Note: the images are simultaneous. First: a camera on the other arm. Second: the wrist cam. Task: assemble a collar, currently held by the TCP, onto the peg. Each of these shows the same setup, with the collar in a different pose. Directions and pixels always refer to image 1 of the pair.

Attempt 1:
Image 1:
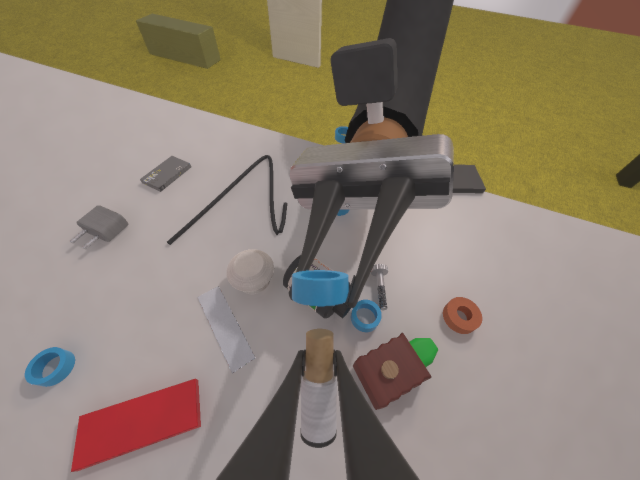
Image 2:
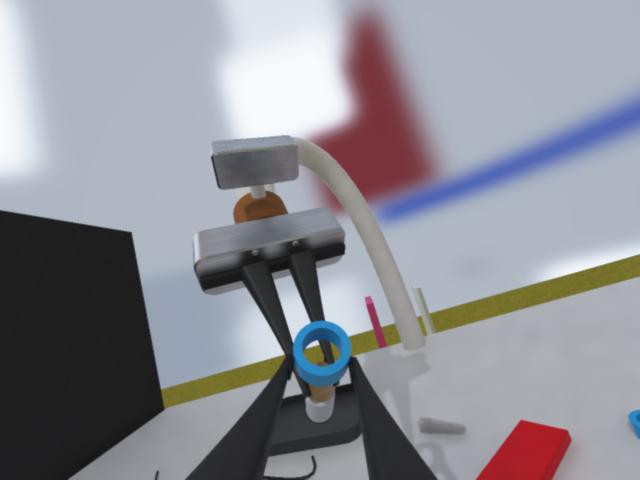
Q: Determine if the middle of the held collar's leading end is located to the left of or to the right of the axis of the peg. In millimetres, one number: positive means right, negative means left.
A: 0
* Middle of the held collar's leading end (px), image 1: [320, 298]
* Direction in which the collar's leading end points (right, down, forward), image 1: [-0.01, 1.00, 0.04]

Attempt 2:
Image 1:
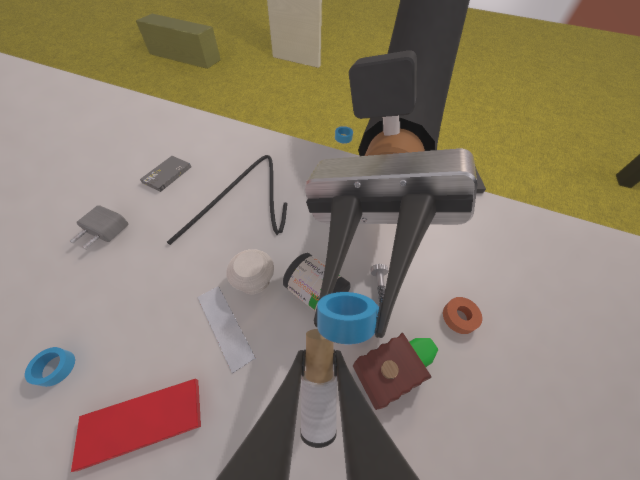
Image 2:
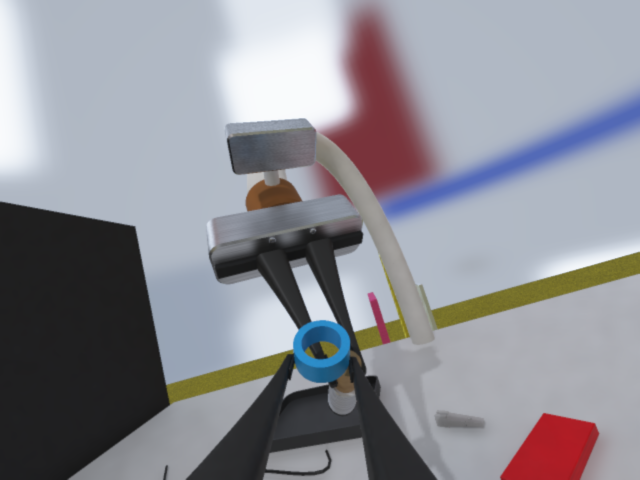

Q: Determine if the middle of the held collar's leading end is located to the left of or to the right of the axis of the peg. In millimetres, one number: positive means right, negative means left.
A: 14
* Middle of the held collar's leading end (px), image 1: [346, 327]
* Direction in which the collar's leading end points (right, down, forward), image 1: [0.00, 0.97, 0.23]
